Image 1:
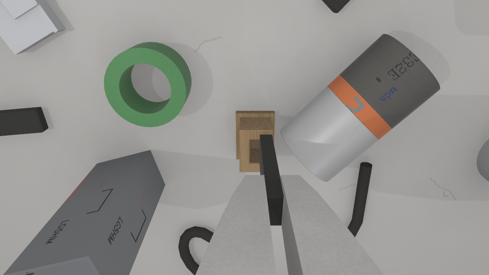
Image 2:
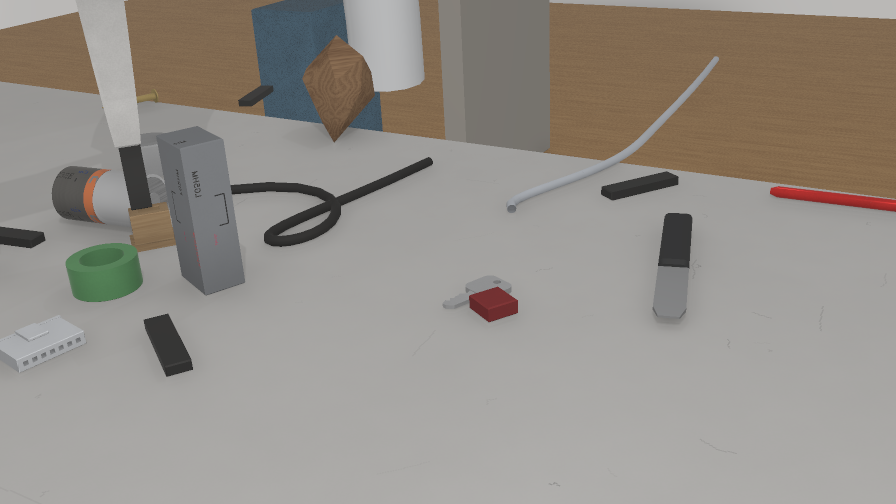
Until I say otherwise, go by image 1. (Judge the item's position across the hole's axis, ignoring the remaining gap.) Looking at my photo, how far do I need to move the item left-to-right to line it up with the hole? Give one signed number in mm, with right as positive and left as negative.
-4 mm
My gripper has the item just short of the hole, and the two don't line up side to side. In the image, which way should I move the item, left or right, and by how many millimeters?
Left, 4 mm
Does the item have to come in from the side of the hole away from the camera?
No
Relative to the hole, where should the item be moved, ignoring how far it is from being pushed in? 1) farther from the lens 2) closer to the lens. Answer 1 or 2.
1
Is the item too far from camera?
No
